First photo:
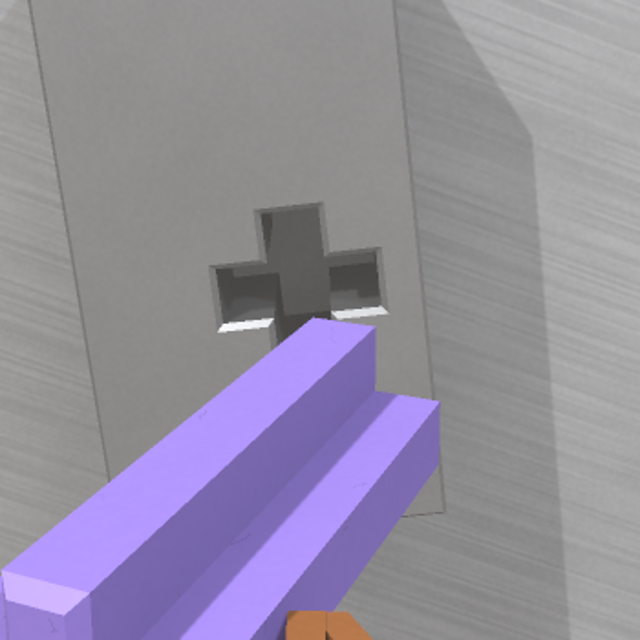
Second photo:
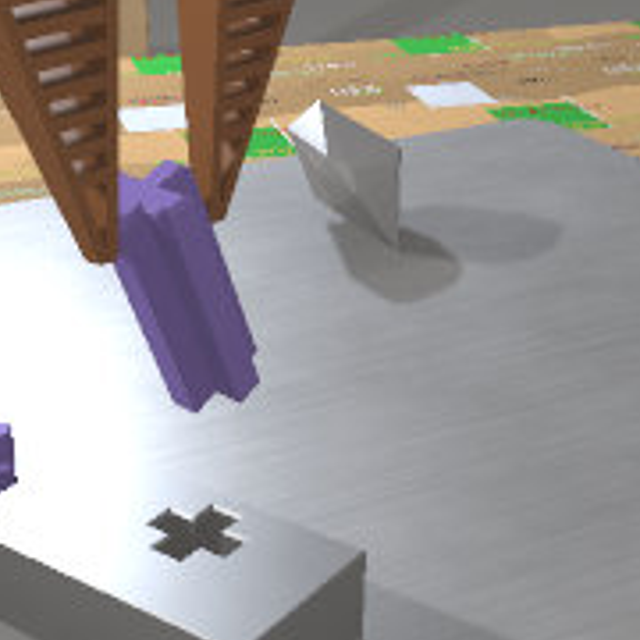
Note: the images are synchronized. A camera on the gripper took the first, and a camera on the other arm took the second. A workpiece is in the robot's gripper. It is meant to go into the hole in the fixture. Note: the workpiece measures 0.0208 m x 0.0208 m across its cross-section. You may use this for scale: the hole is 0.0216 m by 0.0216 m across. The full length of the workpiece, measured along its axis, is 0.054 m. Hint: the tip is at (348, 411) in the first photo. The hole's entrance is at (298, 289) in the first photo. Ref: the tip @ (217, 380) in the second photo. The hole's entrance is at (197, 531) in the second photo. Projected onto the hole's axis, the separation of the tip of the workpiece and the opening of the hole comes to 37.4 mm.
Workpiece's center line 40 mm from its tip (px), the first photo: (150, 618)
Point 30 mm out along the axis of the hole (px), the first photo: (294, 371)
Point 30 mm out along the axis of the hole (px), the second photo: (194, 416)
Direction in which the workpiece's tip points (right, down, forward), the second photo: [0.27, 0.65, 0.71]
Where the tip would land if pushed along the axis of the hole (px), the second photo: (219, 524)
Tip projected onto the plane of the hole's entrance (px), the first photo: (341, 301)

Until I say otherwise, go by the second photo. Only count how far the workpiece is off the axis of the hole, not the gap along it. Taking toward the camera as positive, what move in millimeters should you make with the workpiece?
2.9 mm

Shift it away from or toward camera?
Toward

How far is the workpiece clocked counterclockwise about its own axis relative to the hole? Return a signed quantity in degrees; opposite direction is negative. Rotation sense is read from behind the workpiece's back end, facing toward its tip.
-6.6

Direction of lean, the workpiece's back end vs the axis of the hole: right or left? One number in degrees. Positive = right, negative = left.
-15.2

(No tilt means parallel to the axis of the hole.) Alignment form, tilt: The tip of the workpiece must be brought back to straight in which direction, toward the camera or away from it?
The tip must be brought back 18.0° toward the camera.
